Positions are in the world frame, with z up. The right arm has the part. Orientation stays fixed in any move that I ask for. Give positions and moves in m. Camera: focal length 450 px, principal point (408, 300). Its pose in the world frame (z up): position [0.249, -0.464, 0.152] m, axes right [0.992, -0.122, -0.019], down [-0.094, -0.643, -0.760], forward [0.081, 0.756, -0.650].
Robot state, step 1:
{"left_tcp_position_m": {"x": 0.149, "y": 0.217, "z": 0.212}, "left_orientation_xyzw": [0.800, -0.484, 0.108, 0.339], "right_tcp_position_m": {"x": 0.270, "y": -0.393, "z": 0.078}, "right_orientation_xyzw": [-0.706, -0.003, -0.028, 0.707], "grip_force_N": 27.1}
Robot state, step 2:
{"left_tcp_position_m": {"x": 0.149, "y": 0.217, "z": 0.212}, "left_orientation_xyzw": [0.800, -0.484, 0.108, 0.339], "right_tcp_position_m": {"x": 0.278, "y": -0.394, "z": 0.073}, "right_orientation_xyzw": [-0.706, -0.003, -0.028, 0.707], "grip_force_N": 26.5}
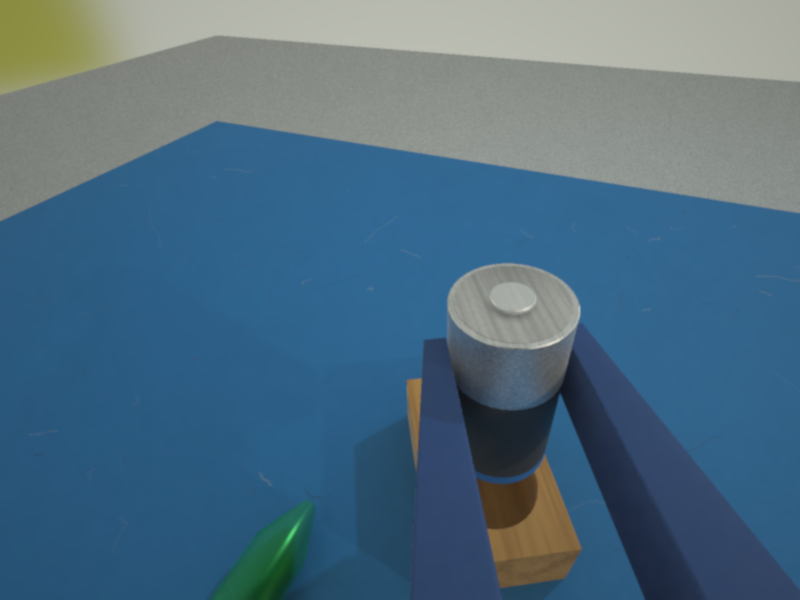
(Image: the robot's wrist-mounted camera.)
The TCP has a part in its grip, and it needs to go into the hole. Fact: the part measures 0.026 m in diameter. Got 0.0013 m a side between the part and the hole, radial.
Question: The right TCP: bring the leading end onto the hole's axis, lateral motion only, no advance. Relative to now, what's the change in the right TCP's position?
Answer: {"x": 0.000, "y": -0.001, "z": 0.000}
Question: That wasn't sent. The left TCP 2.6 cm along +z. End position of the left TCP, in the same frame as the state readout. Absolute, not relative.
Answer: {"x": 0.149, "y": 0.217, "z": 0.238}
